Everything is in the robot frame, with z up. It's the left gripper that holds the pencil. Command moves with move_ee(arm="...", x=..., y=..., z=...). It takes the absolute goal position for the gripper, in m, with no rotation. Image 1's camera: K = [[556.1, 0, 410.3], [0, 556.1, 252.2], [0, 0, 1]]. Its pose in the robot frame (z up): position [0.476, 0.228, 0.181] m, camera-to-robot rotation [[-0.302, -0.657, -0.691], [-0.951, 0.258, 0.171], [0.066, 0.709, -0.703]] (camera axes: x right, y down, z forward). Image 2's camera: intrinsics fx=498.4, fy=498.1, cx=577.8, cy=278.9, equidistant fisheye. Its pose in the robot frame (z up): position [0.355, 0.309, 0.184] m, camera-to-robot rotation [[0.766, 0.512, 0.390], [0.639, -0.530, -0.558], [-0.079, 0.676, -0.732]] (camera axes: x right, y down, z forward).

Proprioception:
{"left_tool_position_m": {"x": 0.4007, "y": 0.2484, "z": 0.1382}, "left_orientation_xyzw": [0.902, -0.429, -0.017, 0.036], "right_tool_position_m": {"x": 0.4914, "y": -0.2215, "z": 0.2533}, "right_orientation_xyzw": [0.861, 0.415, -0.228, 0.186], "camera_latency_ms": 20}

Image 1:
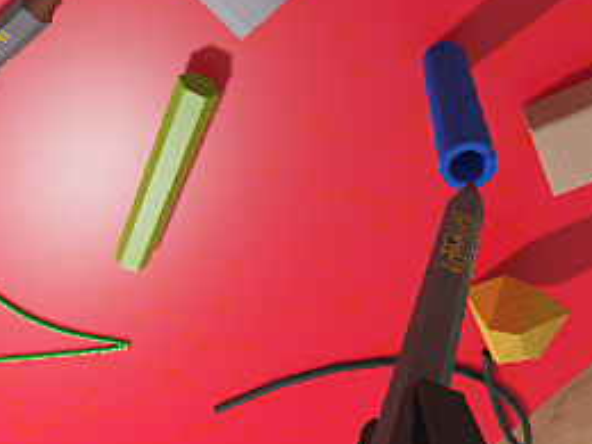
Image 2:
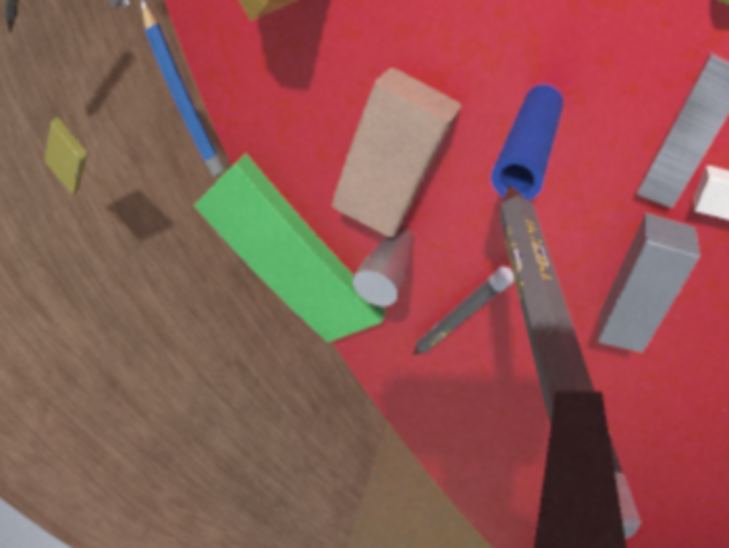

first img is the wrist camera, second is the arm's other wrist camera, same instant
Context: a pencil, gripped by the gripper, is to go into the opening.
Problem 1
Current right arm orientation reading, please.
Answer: [0.861, 0.415, -0.228, 0.186]
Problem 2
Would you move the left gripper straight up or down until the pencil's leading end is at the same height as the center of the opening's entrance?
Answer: move_ee(arm="left", x=0.4007, y=0.2484, z=0.1337)
